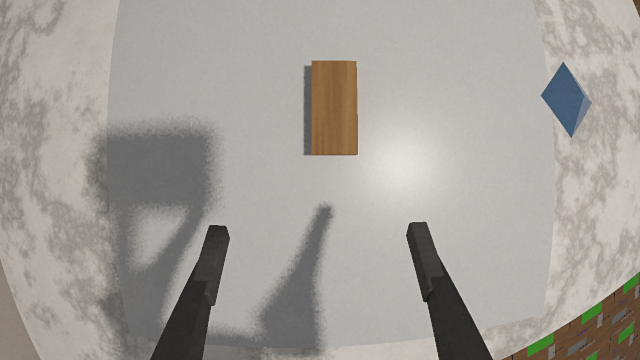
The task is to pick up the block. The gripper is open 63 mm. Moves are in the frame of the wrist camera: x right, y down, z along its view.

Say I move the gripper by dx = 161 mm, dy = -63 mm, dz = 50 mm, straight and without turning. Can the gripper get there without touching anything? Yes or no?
Yes

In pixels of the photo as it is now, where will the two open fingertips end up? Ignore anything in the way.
(535, 105) and (598, 113)

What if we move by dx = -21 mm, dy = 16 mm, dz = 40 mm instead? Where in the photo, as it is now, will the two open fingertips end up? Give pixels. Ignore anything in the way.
(211, 249) and (340, 249)

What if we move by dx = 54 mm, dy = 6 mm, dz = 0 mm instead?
(381, 248) and (528, 236)

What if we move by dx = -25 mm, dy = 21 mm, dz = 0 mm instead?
(169, 282) and (335, 286)

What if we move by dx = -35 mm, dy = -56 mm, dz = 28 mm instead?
(176, 99) and (309, 91)

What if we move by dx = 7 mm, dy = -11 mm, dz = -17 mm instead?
(234, 203) and (443, 199)

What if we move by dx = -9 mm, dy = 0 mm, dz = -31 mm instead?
(168, 247) and (405, 247)

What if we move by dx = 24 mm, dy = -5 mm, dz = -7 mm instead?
(293, 222) and (476, 216)

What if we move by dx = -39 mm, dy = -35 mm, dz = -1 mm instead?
(134, 135) and (295, 127)
